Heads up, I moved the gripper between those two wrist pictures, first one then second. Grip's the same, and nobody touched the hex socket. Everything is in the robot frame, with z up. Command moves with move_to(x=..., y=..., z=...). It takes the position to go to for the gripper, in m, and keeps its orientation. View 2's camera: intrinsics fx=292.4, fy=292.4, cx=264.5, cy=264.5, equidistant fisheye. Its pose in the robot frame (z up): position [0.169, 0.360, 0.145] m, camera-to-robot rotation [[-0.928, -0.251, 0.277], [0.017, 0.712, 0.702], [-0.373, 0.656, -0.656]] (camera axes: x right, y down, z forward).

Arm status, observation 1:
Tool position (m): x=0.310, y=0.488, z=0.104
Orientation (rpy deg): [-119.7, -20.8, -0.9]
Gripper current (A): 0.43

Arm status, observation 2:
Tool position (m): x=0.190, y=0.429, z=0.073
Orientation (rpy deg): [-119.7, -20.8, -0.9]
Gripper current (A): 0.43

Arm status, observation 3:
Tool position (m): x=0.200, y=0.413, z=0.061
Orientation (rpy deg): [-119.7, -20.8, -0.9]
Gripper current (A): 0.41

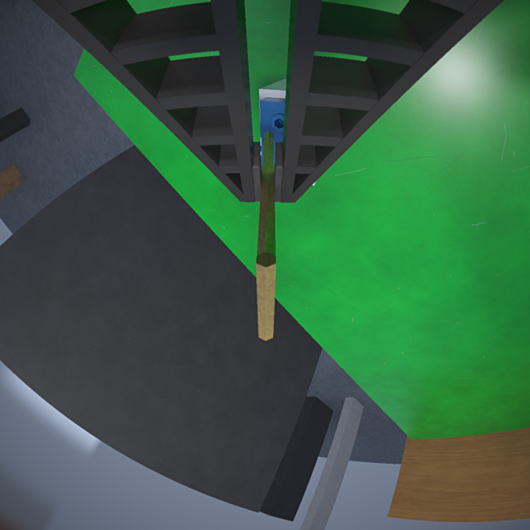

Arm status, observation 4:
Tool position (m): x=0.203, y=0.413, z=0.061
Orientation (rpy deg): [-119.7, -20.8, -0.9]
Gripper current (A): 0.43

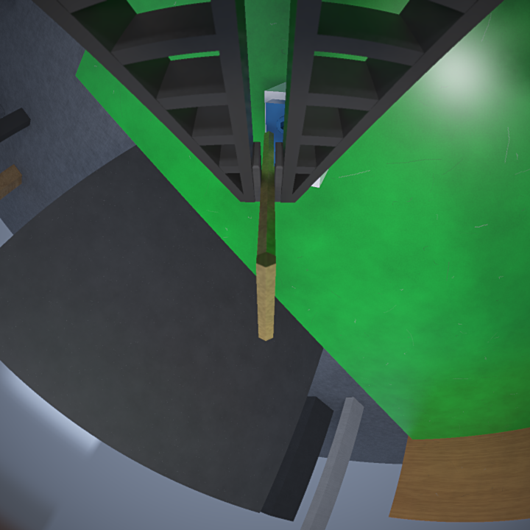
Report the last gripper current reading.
0.43 A

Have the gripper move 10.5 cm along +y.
move_to(x=0.203, y=0.518, z=0.061)
